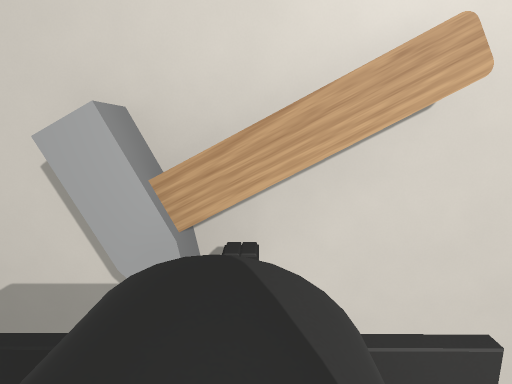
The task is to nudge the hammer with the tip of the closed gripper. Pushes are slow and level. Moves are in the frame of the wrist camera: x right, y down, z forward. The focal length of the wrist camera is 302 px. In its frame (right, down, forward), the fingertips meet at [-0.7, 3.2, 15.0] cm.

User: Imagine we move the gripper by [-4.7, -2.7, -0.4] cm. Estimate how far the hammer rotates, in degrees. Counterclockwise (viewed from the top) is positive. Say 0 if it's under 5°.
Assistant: 0

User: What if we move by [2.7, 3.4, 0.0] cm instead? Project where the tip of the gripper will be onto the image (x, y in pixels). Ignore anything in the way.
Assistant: [297, 324]
